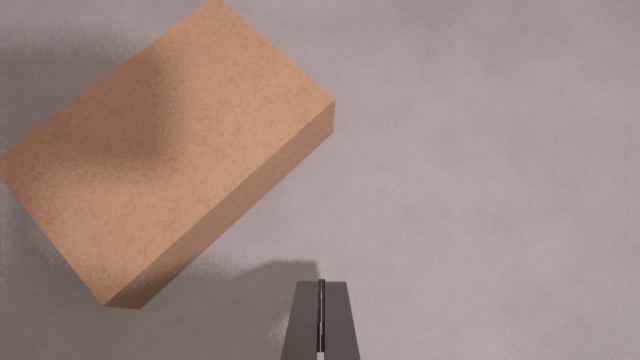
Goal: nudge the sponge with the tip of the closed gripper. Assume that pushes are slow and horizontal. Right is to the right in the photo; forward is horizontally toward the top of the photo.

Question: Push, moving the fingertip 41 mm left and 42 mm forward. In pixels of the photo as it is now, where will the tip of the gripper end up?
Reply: (204, 169)

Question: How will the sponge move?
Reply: It slides along with almost no turn.

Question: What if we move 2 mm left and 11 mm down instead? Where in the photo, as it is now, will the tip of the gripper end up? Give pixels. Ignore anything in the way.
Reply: (315, 295)

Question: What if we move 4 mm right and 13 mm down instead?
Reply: (333, 295)
